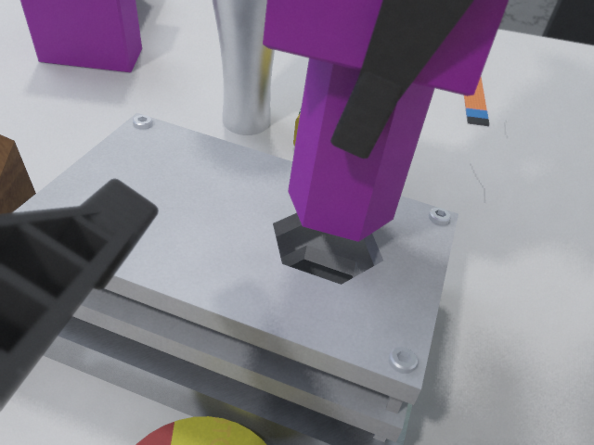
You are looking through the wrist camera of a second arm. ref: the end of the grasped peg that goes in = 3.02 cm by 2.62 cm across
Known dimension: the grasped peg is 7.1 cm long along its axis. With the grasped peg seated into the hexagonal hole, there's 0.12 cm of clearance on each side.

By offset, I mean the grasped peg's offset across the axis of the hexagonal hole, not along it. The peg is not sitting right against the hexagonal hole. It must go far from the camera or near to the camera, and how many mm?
Near to the camera, by 5.6 mm.

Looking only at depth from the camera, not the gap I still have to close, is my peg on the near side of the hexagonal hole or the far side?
It's on the far side.

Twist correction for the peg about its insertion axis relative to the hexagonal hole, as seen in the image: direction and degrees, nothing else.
clockwise 5°

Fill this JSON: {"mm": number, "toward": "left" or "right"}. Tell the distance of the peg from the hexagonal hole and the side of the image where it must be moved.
{"mm": 1.2, "toward": "left"}

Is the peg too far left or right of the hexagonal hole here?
right
